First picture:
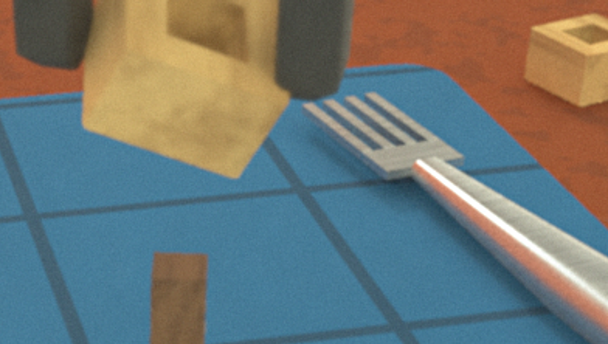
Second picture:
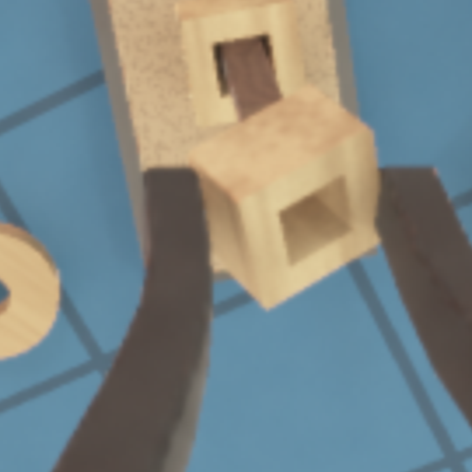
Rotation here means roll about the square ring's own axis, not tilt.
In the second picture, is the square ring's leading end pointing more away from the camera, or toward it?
away

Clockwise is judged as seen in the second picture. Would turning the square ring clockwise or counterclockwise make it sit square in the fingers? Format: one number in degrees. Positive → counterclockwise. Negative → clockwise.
-16

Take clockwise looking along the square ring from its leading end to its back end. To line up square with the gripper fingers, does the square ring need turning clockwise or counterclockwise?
counterclockwise

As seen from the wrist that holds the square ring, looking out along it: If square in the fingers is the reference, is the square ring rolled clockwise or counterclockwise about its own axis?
counterclockwise
